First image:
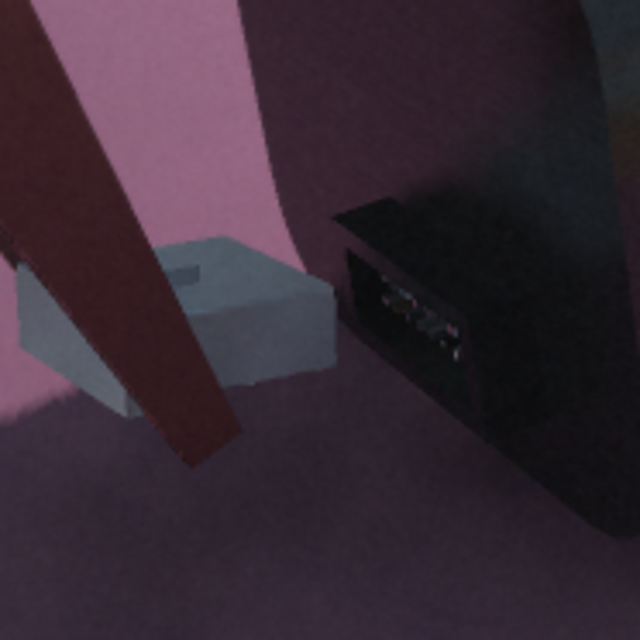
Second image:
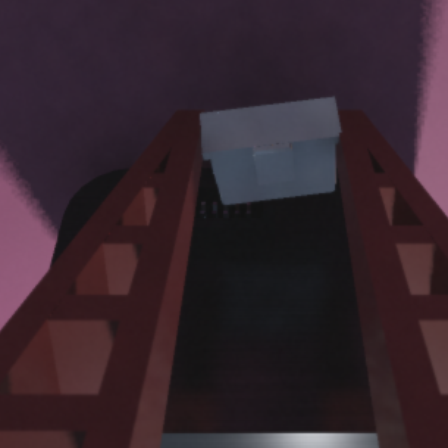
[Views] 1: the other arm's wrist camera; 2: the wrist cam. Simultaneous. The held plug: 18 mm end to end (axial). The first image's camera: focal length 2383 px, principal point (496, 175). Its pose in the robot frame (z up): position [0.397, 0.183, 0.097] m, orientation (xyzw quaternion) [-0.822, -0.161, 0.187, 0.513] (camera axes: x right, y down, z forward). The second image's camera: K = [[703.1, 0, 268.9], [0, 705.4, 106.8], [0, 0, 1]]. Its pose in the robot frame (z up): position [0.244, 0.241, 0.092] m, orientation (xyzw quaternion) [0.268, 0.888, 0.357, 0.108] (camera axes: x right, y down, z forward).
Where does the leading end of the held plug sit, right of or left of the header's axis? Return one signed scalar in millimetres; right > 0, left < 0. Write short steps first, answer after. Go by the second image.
Leading end at (277, 181), header at (208, 202)
Gap along the axis ≈ 5.2 mm
Pushed straight in, it lands at (276, 201)
Its miss has a component of 68.7 px right
Scale that way ≈ 5.75 px/mm
Offset = 68.7 / 5.75 = 11.9 mm
Answer: 11.9
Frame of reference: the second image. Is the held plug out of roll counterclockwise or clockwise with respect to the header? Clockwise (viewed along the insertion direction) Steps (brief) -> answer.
Across its leading end, its midline runs from (221, 188) to (332, 175)
Matched to the header, that would run from (221, 184) to (333, 179)
So it's rolled about 5° counterclockwise
Answer: Counterclockwise
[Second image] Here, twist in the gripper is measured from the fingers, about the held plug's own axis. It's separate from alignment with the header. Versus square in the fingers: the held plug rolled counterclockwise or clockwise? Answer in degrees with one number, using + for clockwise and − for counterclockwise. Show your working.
Across its leading end, its midline runs from (221, 188) to (332, 175)
Square in the fingers, that would run from (221, 183) to (333, 180)
So it's rolled about 6° counterclockwise
Answer: -6
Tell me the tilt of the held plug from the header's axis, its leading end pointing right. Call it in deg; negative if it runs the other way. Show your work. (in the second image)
Leading end at (277, 181)
10 mm back along its center line: (273, 151)
If it were straight, that would be at (277, 141)
The difference has a component of 5.2 px left
At about 6.31 px/mm, that's 5.2 / 6.31 = 0.8 mm
Its back end leans asin(0.8 / 10) = 5° that way, so its leading end points right
Answer: 5
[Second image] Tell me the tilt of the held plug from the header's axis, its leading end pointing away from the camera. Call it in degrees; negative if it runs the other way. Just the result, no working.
12
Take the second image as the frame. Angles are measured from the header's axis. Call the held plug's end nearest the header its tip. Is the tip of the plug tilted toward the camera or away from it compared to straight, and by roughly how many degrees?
Away from the camera, 12°
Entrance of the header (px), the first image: (405, 326)
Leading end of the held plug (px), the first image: (280, 298)
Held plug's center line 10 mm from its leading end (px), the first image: (165, 319)
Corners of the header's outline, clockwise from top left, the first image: (343, 244), (458, 330), (472, 413), (358, 321)
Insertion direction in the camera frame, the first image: [0.87, -0.31, 0.39]
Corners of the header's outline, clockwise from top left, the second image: (154, 186), (264, 186), (263, 218), (149, 218)
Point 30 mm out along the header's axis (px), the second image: (195, 71)
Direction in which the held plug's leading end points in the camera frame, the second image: [0.07, 0.56, 0.83]
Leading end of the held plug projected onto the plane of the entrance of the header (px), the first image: (339, 276)
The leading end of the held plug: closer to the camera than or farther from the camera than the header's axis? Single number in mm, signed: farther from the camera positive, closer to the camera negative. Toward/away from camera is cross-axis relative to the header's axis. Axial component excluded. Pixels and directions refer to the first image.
10.6
